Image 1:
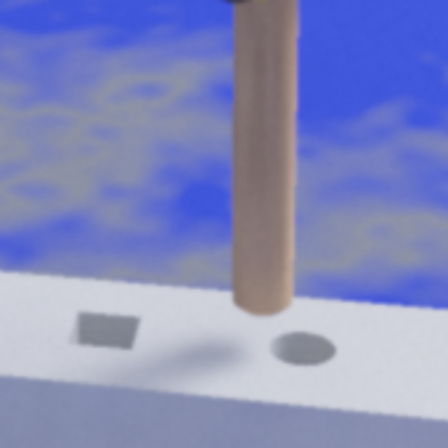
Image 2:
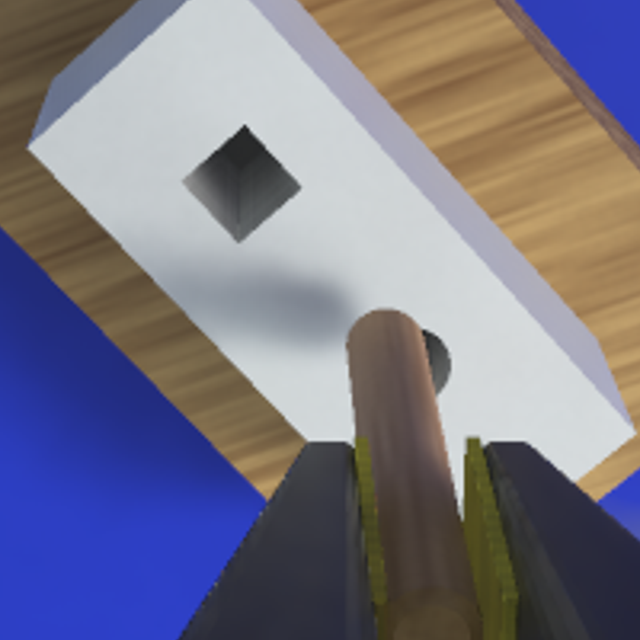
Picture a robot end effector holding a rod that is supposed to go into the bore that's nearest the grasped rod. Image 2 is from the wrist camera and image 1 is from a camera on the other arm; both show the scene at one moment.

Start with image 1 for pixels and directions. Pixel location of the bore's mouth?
[302, 348]
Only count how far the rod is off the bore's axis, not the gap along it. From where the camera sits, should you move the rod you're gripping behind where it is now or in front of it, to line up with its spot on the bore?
In front
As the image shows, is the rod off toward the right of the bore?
No
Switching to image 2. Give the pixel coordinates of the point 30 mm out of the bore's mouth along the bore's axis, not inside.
[443, 552]
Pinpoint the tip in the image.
[384, 342]
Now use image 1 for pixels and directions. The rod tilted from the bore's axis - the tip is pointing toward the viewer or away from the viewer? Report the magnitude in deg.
0°
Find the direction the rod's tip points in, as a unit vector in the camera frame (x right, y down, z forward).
[0.10, 0.91, 0.41]
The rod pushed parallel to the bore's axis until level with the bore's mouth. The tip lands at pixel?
[261, 341]
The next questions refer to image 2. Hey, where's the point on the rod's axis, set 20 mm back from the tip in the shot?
[402, 458]
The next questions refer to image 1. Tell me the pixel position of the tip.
[261, 305]
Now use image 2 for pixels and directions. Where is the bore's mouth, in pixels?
[409, 366]
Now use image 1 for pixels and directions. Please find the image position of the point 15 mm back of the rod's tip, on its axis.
[263, 146]
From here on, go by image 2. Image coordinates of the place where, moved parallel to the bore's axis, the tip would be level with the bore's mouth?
[381, 325]
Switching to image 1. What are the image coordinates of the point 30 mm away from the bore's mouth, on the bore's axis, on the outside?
[308, 22]
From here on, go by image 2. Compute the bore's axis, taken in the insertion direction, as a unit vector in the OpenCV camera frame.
[0.00, -0.39, 0.92]
